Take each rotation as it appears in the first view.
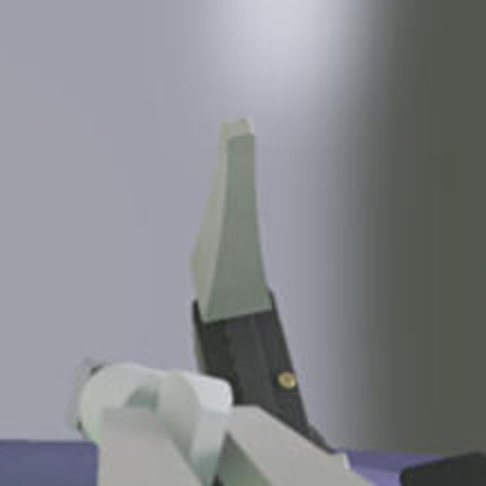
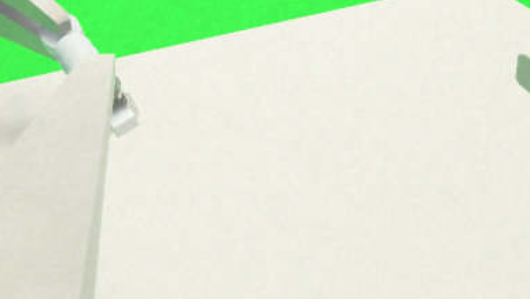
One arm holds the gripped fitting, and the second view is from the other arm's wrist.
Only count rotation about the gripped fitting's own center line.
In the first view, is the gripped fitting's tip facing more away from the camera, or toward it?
away
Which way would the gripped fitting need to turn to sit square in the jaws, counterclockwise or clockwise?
counterclockwise
